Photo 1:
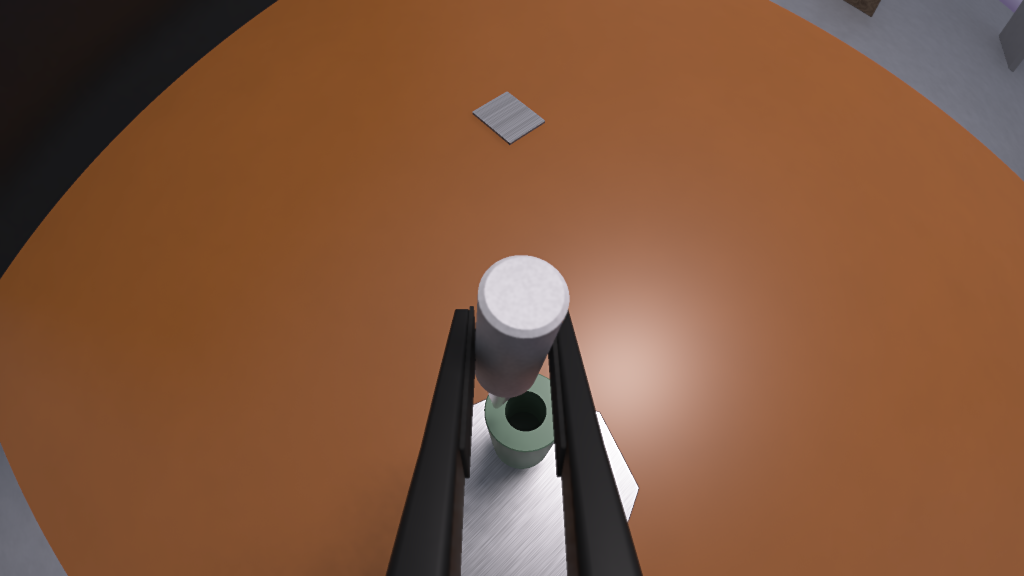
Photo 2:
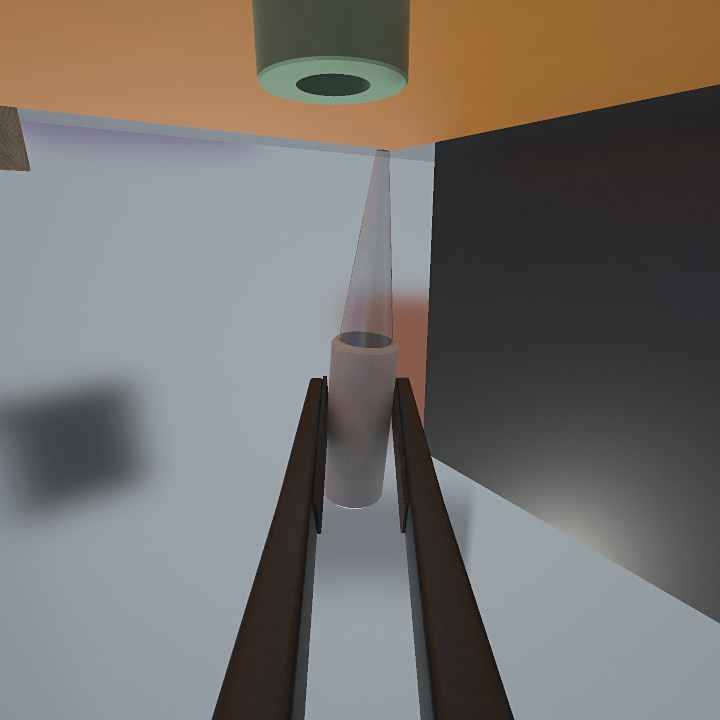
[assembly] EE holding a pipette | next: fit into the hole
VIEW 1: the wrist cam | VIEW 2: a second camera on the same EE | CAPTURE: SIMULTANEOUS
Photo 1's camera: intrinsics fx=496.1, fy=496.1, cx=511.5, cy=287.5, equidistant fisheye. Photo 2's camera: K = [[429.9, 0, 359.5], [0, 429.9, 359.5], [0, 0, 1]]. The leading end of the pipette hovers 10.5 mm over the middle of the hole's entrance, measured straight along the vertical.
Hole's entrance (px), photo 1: (525, 411)
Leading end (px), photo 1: (496, 404)
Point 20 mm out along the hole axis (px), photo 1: (527, 397)
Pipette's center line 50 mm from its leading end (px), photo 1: (510, 348)
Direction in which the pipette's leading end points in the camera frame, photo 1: [-0.09, 0.45, 0.89]
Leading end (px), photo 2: (382, 150)
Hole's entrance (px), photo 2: (333, 85)
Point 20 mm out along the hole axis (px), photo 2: (336, 205)
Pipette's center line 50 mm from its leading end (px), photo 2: (360, 395)
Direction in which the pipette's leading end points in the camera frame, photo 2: [0.08, -0.94, -0.34]
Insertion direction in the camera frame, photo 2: [-0.01, -0.95, -0.31]
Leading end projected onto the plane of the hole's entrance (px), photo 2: (383, 85)
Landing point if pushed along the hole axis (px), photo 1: (497, 411)
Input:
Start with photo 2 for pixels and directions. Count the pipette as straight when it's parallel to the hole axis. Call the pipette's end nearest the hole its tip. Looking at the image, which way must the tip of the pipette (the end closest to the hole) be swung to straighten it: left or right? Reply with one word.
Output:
left
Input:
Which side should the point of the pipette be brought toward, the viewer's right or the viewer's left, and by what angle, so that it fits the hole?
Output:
The viewer's left, 5°
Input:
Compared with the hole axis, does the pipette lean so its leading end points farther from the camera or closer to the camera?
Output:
Closer
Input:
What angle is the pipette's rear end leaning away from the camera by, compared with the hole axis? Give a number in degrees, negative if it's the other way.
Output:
2
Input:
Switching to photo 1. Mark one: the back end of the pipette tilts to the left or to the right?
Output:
right
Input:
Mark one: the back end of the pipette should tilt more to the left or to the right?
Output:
left
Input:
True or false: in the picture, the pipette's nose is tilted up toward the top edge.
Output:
False
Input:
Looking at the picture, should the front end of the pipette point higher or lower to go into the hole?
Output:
higher
